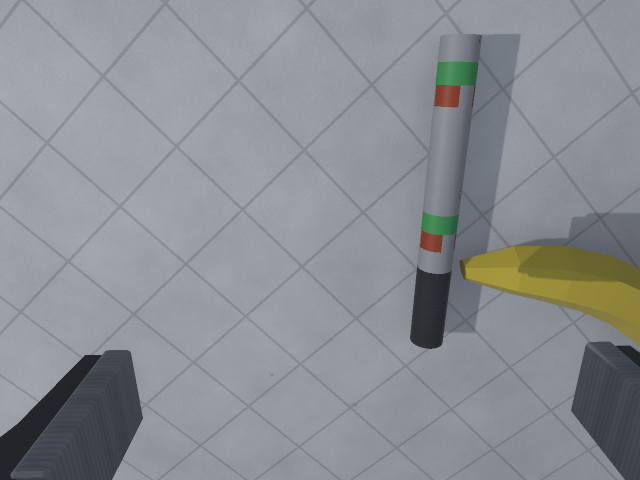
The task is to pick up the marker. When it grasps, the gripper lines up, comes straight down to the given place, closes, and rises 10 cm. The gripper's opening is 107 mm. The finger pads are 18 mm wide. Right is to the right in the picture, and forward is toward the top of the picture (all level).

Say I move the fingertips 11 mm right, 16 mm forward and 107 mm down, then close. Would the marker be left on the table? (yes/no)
no

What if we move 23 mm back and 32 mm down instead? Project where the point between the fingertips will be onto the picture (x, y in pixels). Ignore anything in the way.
(347, 375)

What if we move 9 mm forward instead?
(359, 349)

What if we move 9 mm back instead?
(357, 410)

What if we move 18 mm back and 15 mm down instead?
(351, 399)

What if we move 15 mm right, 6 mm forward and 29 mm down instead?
(400, 301)

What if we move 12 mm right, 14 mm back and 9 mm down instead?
(396, 403)

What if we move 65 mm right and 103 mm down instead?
(477, 238)

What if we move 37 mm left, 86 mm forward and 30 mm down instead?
(205, 3)
